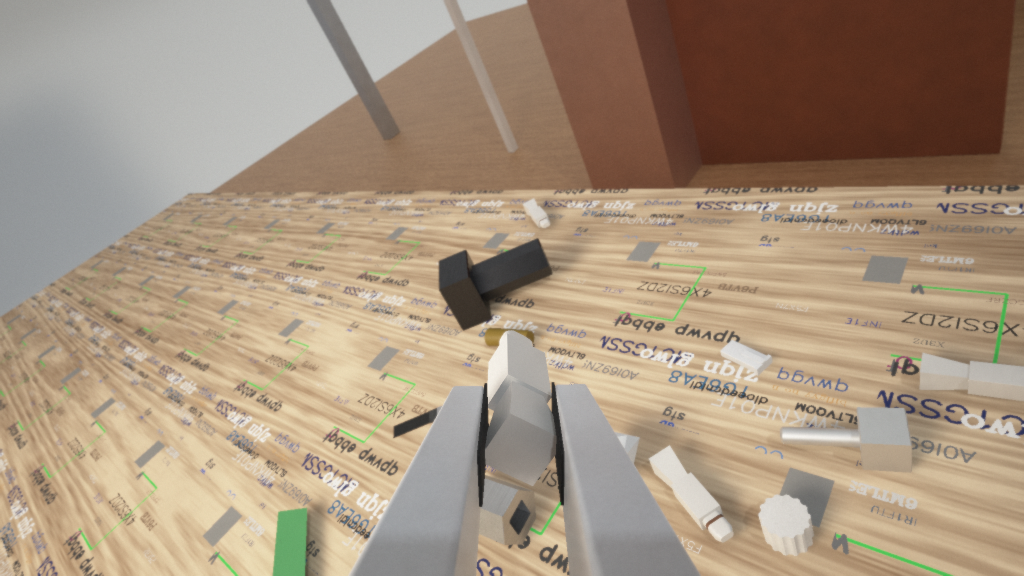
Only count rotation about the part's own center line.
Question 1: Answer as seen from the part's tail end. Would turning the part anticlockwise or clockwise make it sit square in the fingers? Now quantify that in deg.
Anticlockwise, 31.3 degrees
